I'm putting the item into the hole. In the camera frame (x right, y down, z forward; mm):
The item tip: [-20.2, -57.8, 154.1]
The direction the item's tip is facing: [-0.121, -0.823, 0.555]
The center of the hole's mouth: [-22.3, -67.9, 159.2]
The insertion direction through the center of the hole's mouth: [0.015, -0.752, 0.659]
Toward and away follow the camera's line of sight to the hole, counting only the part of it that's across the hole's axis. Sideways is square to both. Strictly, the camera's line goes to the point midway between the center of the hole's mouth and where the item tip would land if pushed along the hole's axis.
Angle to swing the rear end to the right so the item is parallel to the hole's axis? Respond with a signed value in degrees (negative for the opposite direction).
-10

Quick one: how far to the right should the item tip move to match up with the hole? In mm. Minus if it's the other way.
-3.0

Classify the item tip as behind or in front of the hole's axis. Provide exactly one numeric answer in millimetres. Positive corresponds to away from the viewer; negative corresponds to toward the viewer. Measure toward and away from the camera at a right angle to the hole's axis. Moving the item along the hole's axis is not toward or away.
2.0

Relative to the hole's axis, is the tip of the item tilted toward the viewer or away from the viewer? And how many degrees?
5 degrees toward
